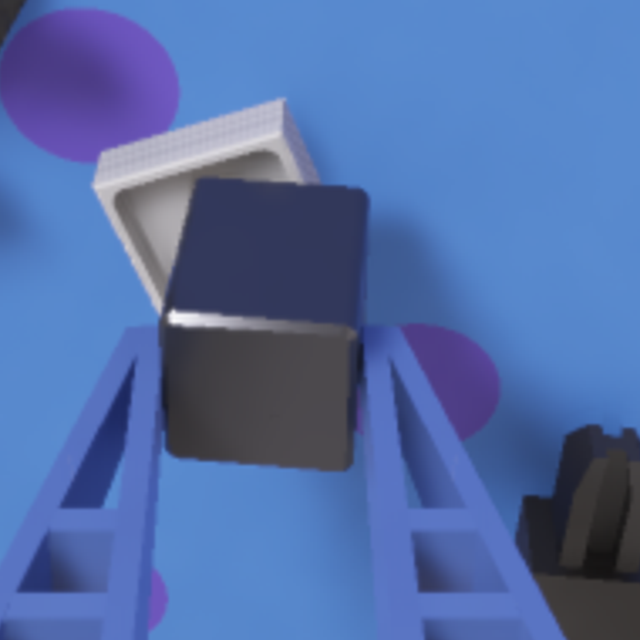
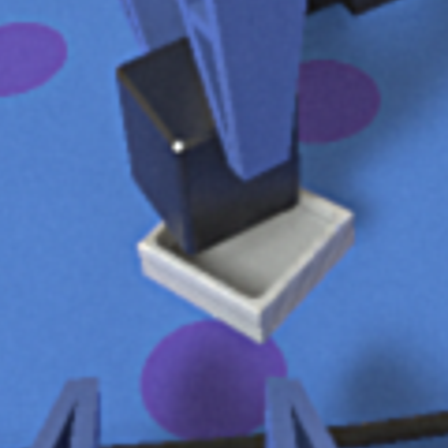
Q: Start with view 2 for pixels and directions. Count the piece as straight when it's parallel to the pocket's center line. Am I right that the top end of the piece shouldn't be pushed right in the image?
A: Yes

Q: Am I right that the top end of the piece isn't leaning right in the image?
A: No

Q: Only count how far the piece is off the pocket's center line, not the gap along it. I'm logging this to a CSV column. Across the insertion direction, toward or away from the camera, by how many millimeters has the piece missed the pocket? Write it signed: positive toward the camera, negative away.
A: -5.9

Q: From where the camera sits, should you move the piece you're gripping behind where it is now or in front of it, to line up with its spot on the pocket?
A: In front

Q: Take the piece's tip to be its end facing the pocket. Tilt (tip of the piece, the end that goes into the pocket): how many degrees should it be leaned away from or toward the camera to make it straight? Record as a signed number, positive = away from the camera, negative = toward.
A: -2°

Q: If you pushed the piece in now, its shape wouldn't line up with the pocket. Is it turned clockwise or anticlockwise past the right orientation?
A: It's turned clockwise past it.

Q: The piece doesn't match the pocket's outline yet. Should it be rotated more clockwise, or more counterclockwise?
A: It should be rotated more counterclockwise.

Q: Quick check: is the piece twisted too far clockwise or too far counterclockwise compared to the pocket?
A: clockwise

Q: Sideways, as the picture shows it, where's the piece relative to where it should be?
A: Too far left
